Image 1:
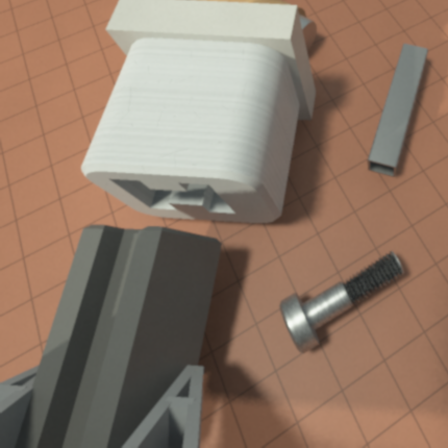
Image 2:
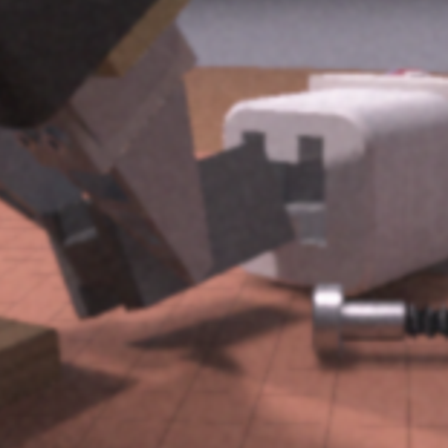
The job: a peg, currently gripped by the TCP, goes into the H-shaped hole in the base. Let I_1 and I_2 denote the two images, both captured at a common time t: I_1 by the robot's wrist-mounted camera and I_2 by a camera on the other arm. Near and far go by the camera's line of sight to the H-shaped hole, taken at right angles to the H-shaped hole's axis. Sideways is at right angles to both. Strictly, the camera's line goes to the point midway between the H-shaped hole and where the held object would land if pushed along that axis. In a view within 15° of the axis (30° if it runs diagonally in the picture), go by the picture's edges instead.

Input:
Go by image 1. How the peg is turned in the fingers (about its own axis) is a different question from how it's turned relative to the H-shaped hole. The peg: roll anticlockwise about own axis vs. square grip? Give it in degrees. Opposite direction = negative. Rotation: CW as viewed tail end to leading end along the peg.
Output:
+17
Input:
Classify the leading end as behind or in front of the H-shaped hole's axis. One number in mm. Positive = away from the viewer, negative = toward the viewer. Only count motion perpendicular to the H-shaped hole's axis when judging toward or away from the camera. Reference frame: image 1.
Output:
+3
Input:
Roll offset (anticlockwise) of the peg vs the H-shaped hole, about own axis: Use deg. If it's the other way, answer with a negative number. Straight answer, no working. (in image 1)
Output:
+17
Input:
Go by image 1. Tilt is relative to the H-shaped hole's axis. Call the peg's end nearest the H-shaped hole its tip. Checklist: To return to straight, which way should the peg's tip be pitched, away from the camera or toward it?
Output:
The tip should be pitched 6° away from the camera.
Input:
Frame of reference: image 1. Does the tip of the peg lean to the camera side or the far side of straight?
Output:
It leans to the camera side, by 6°.
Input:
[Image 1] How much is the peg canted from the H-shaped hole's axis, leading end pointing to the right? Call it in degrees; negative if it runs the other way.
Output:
-2
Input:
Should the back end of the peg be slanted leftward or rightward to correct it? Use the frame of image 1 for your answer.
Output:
It should be slanted leftward.
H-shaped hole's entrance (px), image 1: (177, 197)
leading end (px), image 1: (157, 231)
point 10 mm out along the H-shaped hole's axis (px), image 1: (166, 234)
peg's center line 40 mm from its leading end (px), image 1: (111, 409)
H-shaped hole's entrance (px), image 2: (282, 186)
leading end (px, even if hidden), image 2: (246, 196)
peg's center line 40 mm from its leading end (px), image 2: (118, 248)
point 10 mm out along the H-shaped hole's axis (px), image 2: (254, 193)
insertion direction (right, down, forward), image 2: [0.66, -0.18, 0.73]
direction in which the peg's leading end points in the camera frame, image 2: [0.65, -0.29, 0.70]
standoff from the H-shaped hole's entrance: 9 mm
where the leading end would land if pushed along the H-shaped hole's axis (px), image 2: (272, 190)
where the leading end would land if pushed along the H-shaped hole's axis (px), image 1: (167, 198)
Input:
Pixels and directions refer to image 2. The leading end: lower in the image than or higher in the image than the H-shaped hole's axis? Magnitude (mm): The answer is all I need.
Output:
0 mm
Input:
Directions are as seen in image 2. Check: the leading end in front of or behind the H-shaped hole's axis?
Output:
behind
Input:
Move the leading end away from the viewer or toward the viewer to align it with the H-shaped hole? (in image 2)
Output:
toward
